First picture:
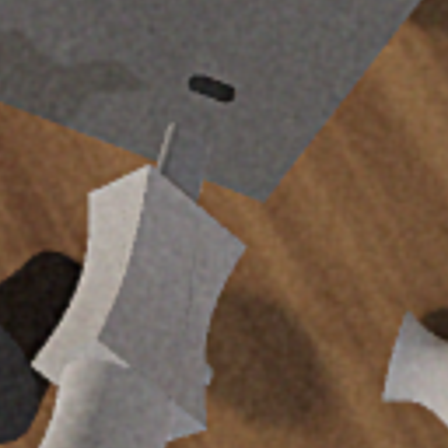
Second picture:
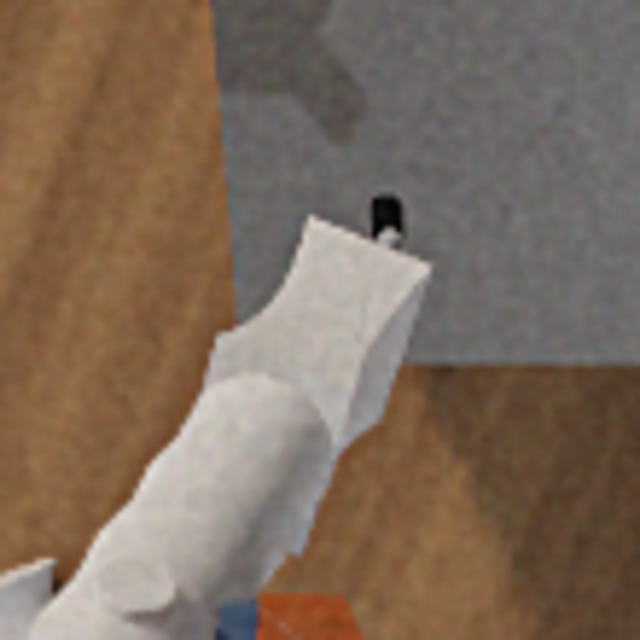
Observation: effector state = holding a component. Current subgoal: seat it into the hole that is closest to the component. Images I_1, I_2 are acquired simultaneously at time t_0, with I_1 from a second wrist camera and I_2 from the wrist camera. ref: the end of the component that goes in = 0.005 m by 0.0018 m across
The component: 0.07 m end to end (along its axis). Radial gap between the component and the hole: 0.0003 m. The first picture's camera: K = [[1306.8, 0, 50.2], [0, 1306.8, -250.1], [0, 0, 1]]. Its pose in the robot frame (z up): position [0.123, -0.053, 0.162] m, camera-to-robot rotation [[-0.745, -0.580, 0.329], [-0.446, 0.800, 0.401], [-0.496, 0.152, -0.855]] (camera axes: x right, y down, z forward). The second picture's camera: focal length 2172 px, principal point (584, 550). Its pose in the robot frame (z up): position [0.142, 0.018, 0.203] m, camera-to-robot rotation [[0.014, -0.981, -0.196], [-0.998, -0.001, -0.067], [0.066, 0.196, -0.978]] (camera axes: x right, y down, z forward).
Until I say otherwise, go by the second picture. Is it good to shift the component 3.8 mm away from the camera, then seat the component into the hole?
No. Swing the component's tail end 15° right and 12° away from the camera, pivoting on its tip. Twist it 15° counterclockwise, as seen from its tail end. Then make that move, and guide it straight in.
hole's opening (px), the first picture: (212, 88)
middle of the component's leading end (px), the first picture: (189, 137)
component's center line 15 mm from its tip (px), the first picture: (152, 270)
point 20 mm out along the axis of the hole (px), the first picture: (237, 240)
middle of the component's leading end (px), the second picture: (386, 260)
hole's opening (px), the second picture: (387, 225)
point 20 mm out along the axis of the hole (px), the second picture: (382, 407)
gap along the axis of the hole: 9.0 mm
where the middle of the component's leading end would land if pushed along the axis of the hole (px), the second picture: (388, 182)
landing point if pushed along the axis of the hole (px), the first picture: (181, 74)
